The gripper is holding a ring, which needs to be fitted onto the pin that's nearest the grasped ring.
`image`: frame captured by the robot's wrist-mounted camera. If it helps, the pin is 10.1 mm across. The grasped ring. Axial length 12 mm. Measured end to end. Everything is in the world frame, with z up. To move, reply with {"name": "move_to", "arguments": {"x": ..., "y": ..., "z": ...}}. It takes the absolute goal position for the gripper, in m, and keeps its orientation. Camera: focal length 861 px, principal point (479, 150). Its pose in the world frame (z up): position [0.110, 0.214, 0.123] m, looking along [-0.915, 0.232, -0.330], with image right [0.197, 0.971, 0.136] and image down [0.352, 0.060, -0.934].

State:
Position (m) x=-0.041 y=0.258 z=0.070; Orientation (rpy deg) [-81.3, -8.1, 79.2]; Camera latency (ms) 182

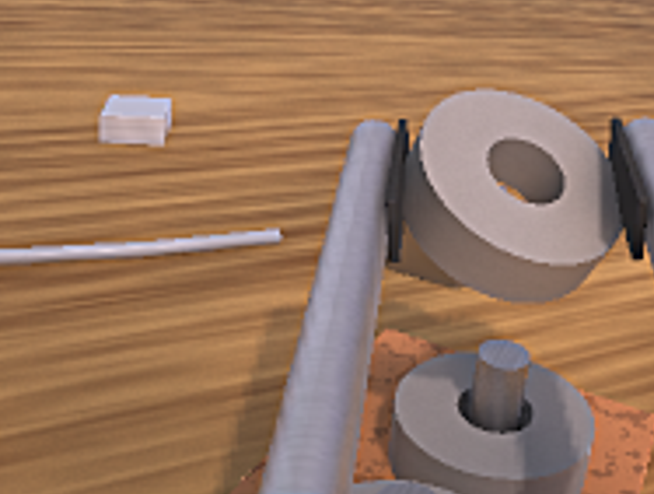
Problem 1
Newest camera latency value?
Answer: 182 ms

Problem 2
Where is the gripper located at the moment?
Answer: x=-0.041 y=0.258 z=0.070

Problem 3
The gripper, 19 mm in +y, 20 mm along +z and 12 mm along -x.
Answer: {"name": "move_to", "arguments": {"x": -0.053, "y": 0.277, "z": 0.090}}
